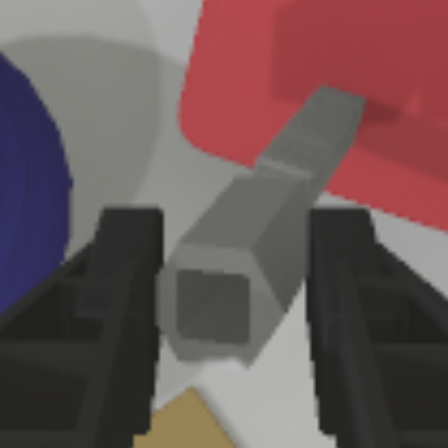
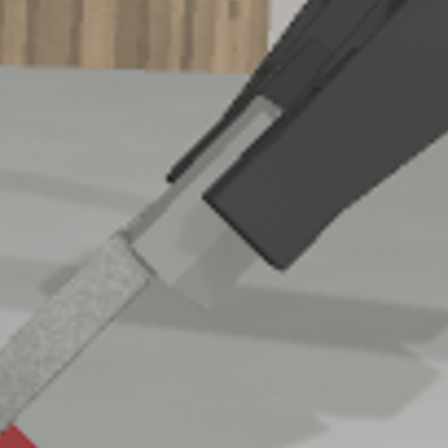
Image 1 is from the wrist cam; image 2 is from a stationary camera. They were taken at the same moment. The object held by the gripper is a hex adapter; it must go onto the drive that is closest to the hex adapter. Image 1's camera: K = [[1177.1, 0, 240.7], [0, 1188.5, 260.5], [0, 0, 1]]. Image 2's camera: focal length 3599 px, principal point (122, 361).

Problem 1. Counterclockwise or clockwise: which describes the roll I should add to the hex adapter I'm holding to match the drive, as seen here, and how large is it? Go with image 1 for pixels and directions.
Clockwise, 14°.
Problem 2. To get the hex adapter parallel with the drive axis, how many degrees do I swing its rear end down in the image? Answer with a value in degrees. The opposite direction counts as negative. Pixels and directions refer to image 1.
0
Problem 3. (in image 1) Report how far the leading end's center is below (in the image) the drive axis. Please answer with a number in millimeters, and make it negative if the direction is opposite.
+5.6
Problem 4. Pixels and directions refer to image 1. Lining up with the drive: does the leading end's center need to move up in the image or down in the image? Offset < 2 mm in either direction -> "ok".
Up
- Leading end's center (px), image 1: (267, 230)
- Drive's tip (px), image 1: (277, 195)
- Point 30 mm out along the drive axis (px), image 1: (226, 263)
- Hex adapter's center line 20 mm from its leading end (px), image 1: (234, 276)
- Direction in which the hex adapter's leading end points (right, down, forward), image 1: [0.25, -0.34, 0.91]
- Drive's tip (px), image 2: (140, 248)
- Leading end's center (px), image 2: (167, 270)
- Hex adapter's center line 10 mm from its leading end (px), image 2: (209, 227)
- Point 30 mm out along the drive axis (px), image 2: (265, 119)
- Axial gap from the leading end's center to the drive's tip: 0.5 mm
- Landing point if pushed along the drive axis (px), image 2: (165, 272)
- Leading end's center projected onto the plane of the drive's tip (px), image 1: (268, 229)
